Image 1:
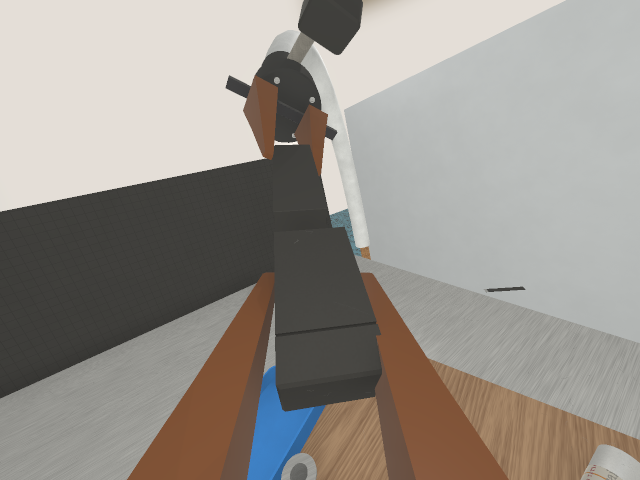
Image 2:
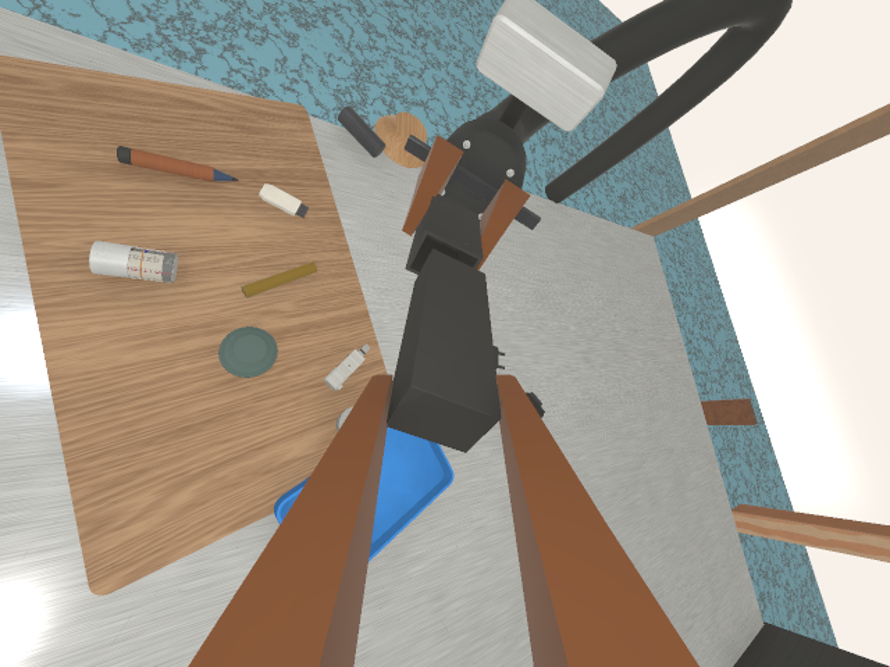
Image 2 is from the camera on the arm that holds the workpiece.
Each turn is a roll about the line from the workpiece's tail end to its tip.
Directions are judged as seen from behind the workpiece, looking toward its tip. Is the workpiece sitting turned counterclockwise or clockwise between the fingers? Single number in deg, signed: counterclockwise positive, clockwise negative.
-27

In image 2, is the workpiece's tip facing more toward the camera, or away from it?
Away

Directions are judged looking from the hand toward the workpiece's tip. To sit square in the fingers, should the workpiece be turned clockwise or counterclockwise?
Counterclockwise
